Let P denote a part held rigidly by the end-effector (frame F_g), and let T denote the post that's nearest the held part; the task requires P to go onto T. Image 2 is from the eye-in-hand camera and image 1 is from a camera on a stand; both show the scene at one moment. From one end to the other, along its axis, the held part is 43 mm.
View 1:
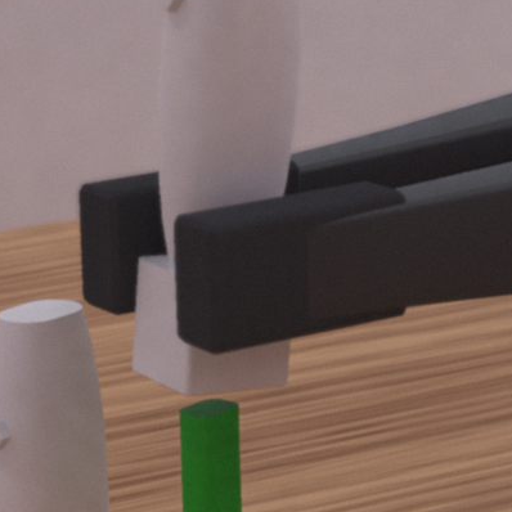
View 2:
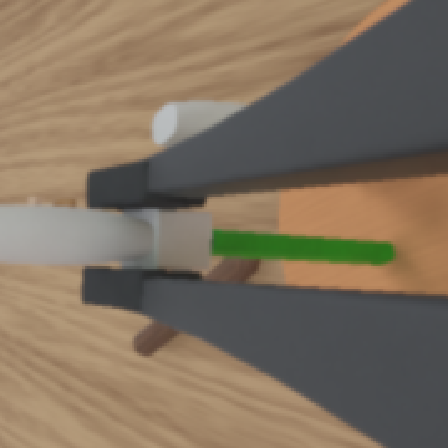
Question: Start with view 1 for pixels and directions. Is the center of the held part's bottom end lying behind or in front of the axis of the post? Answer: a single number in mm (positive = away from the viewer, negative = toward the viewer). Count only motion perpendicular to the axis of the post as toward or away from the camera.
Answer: 0.1
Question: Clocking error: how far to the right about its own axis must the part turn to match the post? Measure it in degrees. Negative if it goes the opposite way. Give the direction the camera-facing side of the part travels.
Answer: 16
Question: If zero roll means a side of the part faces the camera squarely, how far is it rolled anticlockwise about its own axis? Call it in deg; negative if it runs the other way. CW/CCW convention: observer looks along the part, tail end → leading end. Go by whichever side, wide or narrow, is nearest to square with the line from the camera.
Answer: 34
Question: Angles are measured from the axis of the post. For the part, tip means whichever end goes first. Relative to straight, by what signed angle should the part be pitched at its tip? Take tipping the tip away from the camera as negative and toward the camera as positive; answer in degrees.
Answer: -2°
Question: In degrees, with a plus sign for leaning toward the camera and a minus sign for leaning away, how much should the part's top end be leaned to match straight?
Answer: +2°
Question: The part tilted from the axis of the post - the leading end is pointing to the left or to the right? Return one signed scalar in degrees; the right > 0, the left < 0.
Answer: -5
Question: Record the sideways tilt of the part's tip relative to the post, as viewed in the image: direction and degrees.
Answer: Left, 5°
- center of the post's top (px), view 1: (209, 408)
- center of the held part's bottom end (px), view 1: (209, 379)
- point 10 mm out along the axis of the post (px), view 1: (205, 296)
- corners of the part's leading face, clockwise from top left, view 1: (129, 371), (231, 361), (290, 387), (186, 398)
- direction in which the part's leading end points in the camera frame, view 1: [-0.05, 0.97, 0.23]
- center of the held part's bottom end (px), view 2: (191, 241)
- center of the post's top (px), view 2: (204, 242)
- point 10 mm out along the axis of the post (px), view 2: (150, 238)
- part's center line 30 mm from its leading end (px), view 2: (24, 234)
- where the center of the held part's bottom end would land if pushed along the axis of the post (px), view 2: (205, 242)
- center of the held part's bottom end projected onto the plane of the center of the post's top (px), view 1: (210, 407)
